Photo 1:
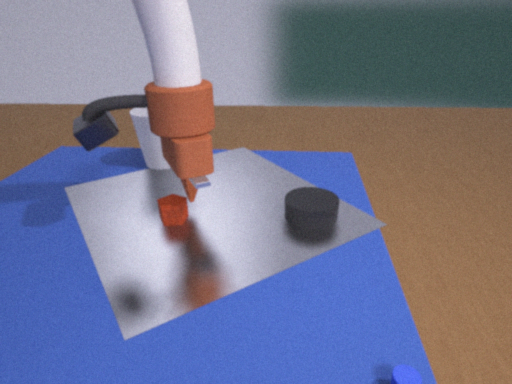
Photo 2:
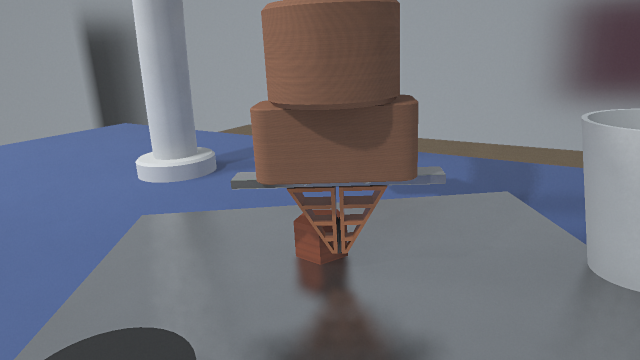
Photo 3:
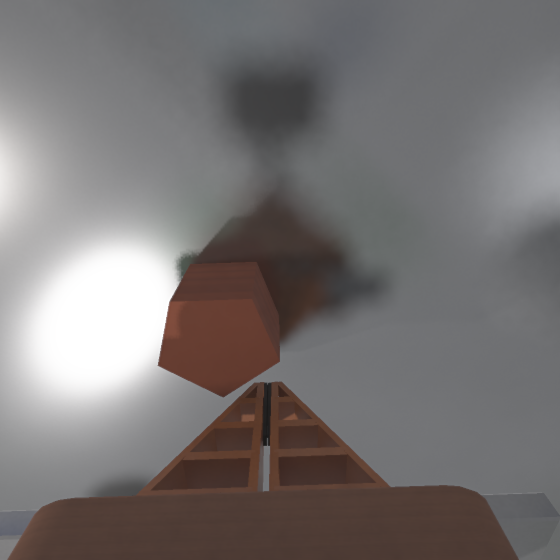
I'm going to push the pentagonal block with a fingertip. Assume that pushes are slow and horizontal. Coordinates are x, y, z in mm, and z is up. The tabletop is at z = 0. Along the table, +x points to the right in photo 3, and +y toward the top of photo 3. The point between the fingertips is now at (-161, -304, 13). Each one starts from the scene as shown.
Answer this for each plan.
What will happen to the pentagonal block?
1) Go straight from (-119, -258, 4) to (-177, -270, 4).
It slides, and turns counterclockwise by about 60° (seen from above).
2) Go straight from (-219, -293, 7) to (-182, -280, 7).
It slides along with almost no turn.
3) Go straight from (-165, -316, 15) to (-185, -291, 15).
It slides, and turns clockwise by about 25° (seen from above).
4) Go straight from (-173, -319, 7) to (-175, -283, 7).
It slides along with almost no turn.
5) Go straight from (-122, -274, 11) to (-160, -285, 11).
It slides, and turns clockwise by about 30° (seen from above).
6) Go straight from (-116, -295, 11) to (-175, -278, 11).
It slides along with almost no turn.
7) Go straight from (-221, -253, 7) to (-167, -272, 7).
It slides, and turns clockwise by about 70° (seen from above).
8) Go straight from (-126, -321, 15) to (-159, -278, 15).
It slides, and turns counterclockwise by about 20° (seen from above).
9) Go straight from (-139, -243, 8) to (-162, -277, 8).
It slides, and turns clockwise by about 15° (seen from above).
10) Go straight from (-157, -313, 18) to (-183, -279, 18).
It slides, and turns clockwise by about 45° (seen from above).
